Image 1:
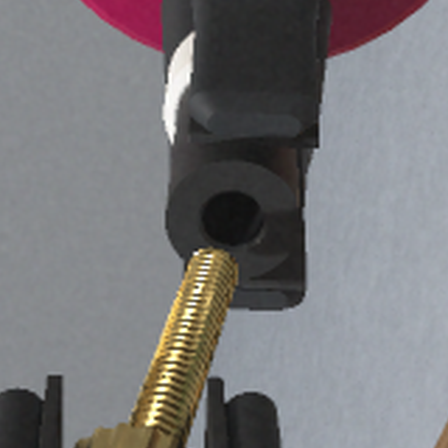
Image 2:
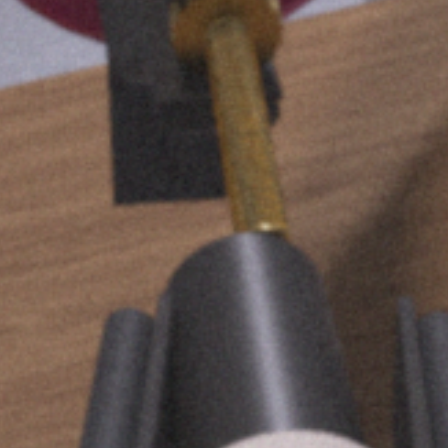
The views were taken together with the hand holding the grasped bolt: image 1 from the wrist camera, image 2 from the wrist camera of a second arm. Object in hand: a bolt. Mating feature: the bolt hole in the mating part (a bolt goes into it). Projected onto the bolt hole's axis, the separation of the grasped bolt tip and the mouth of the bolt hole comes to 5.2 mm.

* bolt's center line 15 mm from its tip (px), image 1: [183, 356]
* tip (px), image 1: [214, 268]
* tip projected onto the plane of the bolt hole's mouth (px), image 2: [271, 284]
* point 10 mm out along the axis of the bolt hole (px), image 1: [231, 274]

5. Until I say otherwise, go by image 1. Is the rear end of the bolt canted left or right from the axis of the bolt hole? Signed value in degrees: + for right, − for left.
-9

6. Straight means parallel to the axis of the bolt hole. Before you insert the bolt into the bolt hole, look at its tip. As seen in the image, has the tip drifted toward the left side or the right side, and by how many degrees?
The right side, 9 degrees
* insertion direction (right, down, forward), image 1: [0.05, -0.37, 0.93]
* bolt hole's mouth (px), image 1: [232, 221]
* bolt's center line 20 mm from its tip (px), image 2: [240, 107]
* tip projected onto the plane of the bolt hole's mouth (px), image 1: [215, 240]

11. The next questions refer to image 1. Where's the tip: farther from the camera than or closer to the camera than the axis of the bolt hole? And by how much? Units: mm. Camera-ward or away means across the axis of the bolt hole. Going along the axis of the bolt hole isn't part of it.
2.3 mm farther

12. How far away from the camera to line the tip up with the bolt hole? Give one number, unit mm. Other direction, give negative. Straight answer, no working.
-2.3
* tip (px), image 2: [264, 248]
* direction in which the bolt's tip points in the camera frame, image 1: [0.21, -0.36, 0.91]
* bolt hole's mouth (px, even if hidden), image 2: [243, 303]
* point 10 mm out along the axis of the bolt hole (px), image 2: [232, 235]
